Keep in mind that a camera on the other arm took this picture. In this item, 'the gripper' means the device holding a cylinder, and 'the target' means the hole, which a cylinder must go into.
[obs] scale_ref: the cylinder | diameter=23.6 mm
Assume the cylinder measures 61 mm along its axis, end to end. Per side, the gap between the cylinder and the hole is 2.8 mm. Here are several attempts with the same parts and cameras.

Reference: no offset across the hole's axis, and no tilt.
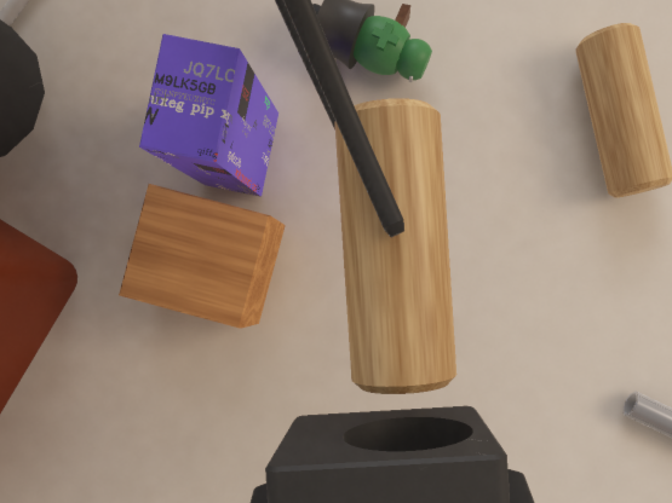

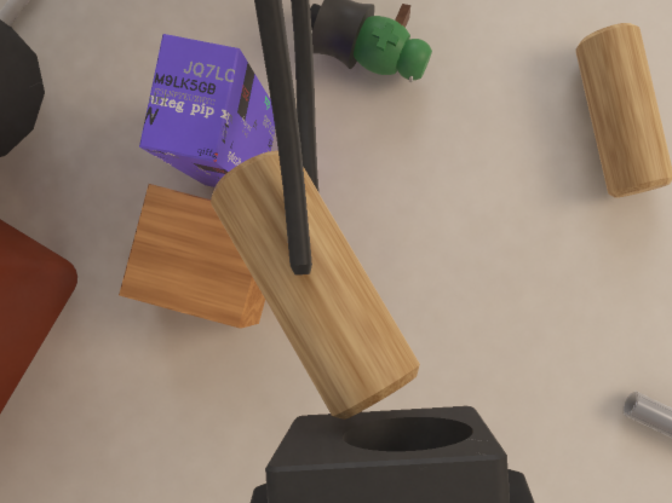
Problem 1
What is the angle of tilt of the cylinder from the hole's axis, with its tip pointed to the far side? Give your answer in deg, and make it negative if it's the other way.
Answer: -7
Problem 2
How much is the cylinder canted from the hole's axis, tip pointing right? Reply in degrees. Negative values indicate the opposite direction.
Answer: 27
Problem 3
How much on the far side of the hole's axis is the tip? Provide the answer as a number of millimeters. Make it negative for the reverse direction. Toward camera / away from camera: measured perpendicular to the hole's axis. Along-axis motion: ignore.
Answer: 4
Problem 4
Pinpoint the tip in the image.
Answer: (380, 397)
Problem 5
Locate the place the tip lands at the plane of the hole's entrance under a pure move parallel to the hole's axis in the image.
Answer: (382, 429)
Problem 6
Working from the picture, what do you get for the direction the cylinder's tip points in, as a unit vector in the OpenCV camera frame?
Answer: [0.51, 0.86, -0.10]

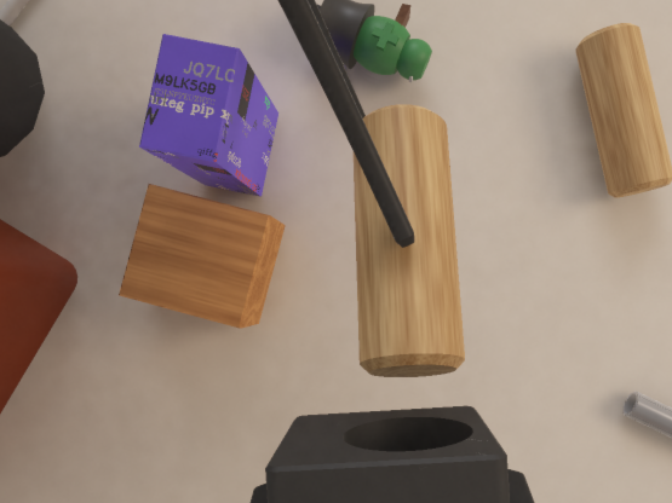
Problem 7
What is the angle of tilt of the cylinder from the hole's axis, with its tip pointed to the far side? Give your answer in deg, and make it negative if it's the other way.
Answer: -17
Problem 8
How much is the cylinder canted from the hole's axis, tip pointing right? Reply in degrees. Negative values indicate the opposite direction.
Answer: -1
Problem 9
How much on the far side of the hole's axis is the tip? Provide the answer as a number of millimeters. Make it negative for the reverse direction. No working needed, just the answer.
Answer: -1
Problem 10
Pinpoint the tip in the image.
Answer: (412, 371)
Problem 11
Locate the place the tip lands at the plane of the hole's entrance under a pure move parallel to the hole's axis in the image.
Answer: (416, 433)
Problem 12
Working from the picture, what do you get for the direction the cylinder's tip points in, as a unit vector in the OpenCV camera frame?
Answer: [0.03, 0.96, -0.28]

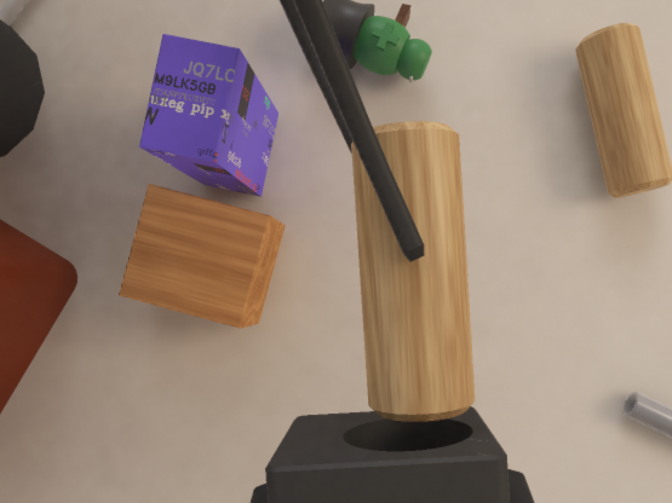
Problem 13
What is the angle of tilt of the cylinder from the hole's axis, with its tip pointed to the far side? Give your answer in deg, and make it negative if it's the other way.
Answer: 1
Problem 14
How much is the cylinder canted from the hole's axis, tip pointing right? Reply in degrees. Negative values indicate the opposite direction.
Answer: 0
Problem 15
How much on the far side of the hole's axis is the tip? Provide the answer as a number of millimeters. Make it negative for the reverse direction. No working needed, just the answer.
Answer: -1
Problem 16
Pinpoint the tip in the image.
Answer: (421, 410)
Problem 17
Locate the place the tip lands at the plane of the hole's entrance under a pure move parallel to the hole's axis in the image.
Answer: (423, 433)
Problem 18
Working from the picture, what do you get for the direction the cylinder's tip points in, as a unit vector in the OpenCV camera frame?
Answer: [0.07, 1.00, 0.03]

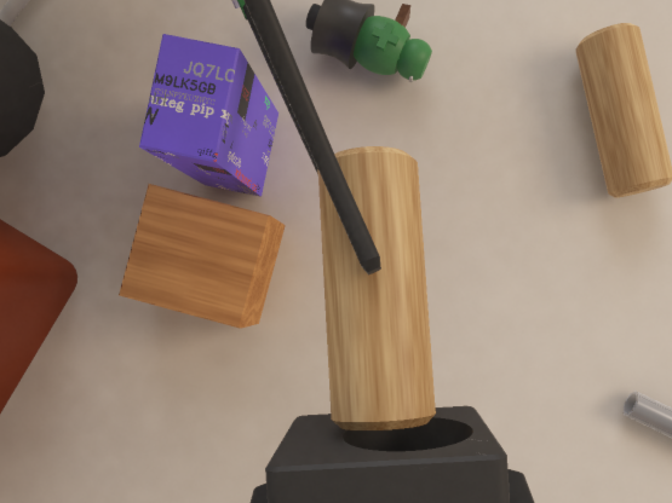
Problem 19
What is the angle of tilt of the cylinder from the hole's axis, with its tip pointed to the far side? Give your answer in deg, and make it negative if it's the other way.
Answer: -7
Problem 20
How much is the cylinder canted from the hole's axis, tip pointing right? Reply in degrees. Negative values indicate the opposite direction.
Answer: 0
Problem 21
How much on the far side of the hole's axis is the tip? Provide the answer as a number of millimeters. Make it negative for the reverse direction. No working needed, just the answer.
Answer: 0
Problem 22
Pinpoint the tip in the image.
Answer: (383, 424)
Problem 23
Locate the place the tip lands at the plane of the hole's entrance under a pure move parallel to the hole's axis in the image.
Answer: (384, 433)
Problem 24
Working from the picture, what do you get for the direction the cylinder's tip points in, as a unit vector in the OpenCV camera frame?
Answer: [0.06, 0.99, -0.11]

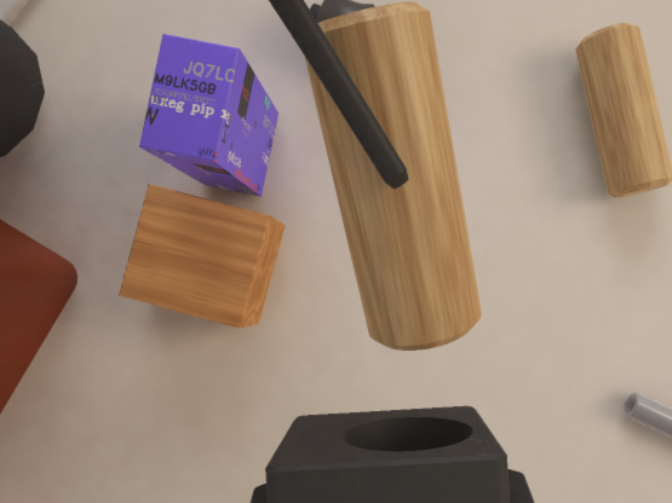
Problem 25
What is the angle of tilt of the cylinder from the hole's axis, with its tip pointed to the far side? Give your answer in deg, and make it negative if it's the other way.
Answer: 17
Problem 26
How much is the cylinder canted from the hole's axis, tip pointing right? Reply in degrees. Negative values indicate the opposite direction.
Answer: 8
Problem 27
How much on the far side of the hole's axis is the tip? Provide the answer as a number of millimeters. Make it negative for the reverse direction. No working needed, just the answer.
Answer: -10
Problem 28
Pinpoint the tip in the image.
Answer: (426, 329)
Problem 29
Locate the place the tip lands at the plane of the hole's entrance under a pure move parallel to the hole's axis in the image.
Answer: (433, 443)
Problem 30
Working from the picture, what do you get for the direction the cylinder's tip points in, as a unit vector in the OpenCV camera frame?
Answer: [0.21, 0.93, 0.29]

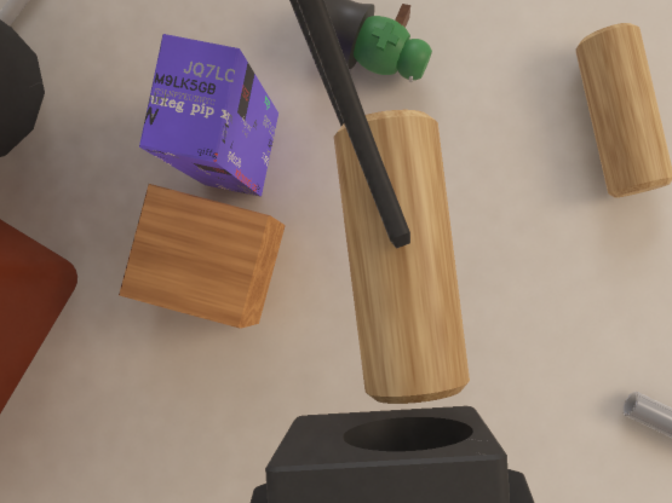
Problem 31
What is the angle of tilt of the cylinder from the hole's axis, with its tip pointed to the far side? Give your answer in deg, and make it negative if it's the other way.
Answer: -1
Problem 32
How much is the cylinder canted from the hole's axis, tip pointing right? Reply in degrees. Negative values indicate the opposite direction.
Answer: 3
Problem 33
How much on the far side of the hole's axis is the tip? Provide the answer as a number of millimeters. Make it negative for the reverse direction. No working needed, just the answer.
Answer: 0
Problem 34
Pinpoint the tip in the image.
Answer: (418, 393)
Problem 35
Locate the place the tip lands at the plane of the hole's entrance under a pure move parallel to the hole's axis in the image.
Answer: (420, 431)
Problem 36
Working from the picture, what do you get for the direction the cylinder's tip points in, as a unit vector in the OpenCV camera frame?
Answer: [0.12, 0.99, 0.00]

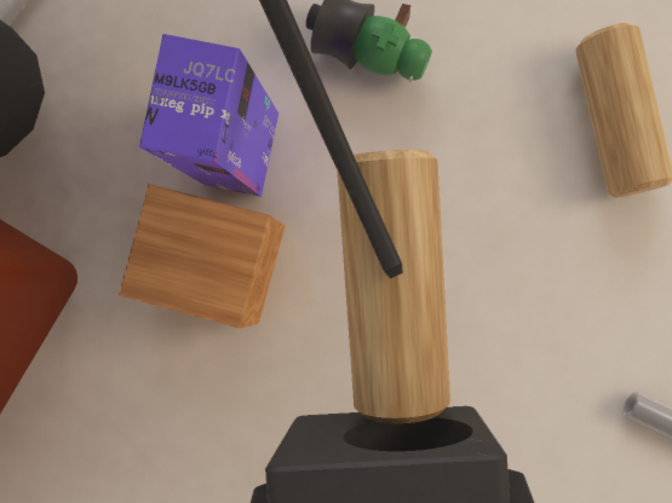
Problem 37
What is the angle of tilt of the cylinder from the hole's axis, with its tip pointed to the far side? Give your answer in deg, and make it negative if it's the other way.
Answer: 5
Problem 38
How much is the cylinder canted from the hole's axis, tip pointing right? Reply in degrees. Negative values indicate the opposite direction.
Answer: 0
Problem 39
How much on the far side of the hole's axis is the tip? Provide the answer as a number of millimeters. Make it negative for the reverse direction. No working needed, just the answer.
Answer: 12
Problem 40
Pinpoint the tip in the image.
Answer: (402, 410)
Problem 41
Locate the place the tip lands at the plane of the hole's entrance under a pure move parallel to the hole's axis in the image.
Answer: (403, 419)
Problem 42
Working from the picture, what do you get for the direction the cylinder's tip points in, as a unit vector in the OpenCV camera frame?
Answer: [0.07, 0.99, 0.11]
